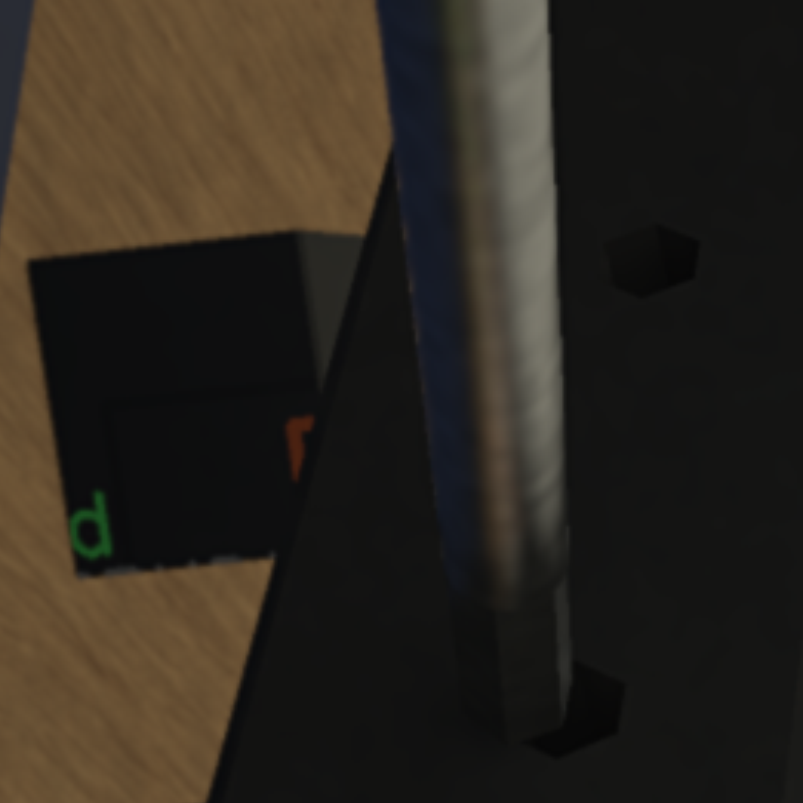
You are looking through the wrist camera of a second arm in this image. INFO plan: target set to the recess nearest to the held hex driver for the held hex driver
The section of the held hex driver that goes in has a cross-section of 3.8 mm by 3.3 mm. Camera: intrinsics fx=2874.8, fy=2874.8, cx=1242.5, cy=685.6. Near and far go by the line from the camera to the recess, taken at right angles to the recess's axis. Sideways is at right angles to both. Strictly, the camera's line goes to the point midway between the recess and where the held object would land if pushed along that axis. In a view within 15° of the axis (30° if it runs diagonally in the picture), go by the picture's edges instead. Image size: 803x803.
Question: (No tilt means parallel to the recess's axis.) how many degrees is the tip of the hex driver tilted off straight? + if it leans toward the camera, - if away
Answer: -16°
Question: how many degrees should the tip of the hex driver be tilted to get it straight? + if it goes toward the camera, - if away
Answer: +16°
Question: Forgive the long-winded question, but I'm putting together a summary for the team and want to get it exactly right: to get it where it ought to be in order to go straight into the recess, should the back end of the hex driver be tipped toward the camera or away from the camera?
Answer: Away
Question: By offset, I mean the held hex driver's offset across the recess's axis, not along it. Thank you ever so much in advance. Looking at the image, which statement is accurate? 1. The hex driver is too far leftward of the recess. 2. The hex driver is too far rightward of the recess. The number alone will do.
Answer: 1
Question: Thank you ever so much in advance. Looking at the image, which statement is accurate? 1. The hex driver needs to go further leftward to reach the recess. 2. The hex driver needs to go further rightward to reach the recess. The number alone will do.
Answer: 2
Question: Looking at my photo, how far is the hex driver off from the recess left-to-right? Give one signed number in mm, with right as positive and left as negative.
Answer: -1 mm
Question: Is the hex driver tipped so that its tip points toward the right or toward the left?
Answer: Its tip points toward the left.
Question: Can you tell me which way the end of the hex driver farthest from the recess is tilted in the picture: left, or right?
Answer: Right
